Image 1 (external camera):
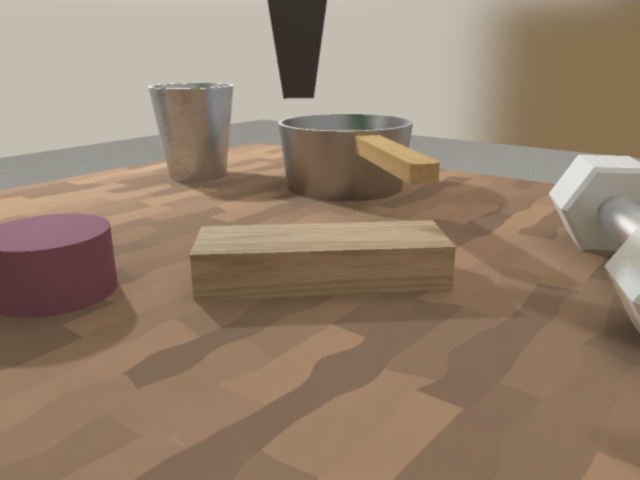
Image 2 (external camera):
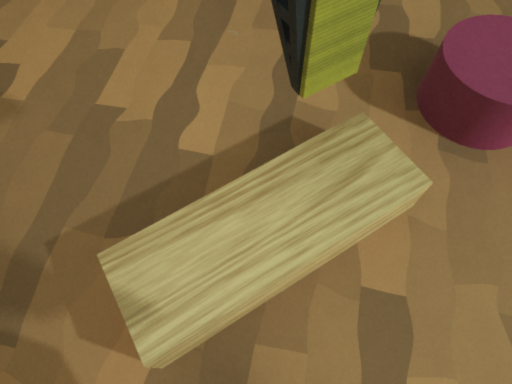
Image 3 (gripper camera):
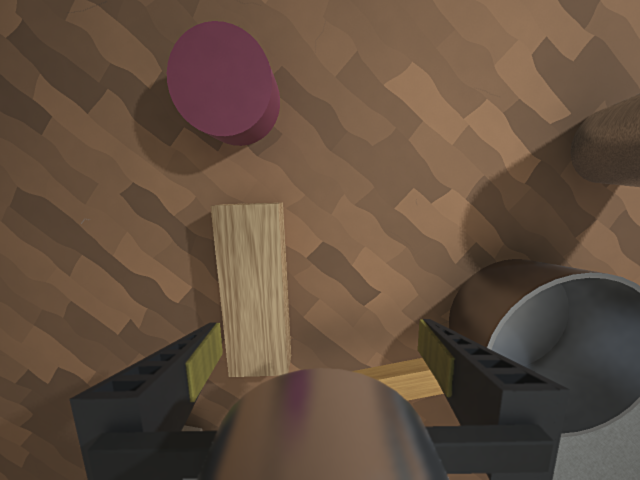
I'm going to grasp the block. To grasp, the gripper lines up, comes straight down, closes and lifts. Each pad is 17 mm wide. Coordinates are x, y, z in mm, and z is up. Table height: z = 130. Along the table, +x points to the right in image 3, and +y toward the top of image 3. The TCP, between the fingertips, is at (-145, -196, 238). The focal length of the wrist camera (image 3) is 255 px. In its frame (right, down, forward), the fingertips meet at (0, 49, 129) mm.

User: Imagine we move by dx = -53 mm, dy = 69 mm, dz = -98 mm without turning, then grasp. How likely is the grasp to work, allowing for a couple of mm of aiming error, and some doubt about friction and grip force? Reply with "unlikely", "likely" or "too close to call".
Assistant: too close to call
